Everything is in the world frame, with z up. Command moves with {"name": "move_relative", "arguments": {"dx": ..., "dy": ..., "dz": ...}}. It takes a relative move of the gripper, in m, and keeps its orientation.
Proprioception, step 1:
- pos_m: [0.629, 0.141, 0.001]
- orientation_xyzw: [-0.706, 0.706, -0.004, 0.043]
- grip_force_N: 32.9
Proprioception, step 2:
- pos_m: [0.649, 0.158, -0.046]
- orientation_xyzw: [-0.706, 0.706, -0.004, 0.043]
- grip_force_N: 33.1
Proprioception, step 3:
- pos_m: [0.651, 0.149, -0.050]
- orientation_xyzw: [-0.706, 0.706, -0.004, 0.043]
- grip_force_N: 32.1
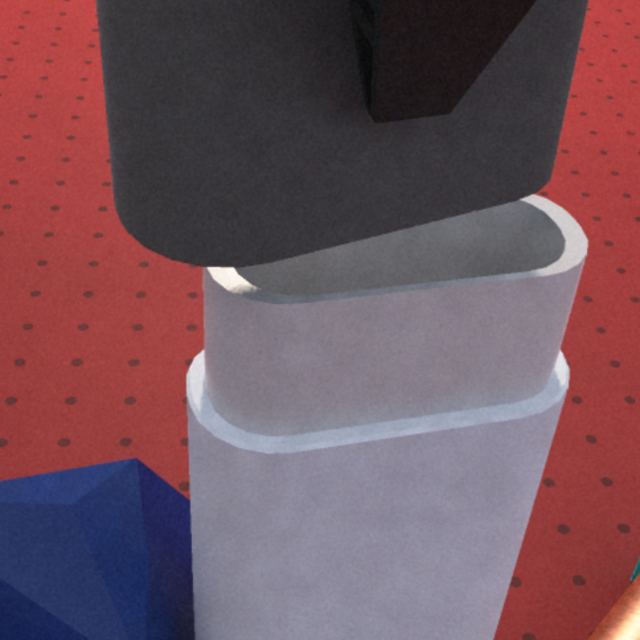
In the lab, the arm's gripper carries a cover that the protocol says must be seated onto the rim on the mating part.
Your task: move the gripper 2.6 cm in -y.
{"name": "move_relative", "arguments": {"dx": 0.000, "dy": -0.026, "dz": 0.000}}
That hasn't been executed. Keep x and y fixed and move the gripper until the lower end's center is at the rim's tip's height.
{"name": "move_relative", "arguments": {"dx": 0.000, "dy": 0.000, "dz": -0.011}}
